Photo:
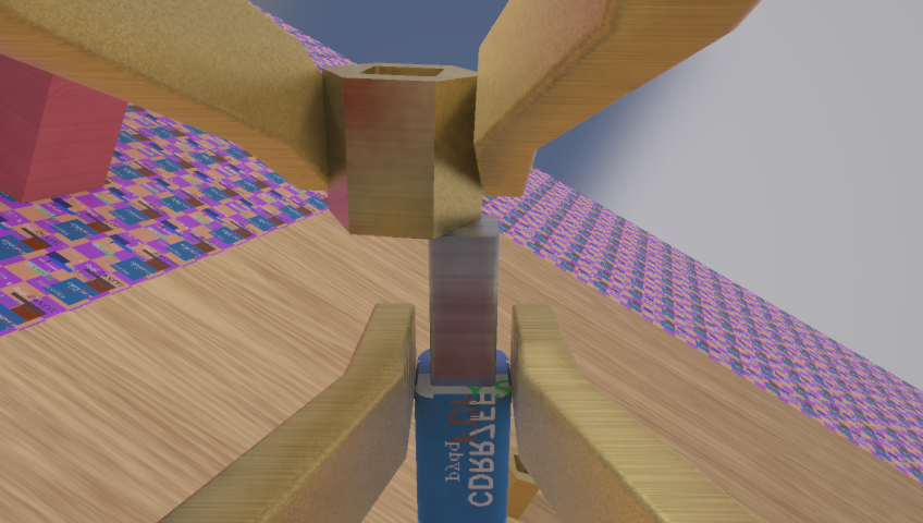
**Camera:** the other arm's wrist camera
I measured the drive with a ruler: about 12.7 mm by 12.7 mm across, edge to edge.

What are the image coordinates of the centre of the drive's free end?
[464, 225]
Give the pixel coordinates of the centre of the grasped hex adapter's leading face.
[404, 215]
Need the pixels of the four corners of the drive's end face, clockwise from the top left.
[431, 214], [496, 214], [499, 236], [428, 236]
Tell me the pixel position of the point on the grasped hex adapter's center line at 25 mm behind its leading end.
[403, 80]
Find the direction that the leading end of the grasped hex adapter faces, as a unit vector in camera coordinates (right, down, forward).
[-0.03, 0.92, 0.38]
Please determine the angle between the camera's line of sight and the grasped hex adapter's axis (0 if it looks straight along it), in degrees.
72°
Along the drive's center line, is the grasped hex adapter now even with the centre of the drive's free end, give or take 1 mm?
yes
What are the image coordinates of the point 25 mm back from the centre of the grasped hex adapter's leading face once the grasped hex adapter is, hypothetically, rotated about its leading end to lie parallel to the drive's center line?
[400, 80]
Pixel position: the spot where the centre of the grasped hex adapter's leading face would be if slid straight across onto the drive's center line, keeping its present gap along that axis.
[464, 222]
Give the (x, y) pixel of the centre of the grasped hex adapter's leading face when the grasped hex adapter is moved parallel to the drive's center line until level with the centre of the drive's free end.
[404, 217]
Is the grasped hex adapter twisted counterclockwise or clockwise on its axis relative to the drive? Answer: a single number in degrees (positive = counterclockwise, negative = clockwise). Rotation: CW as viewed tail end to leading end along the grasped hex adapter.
-5
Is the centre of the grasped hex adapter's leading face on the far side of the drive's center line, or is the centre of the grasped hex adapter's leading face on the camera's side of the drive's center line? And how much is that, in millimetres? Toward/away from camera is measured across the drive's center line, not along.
far side, 4.8 mm
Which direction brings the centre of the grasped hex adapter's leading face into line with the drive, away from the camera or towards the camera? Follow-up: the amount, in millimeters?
towards, 4.8 mm
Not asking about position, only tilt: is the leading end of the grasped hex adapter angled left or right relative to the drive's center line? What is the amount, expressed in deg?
left, 1°
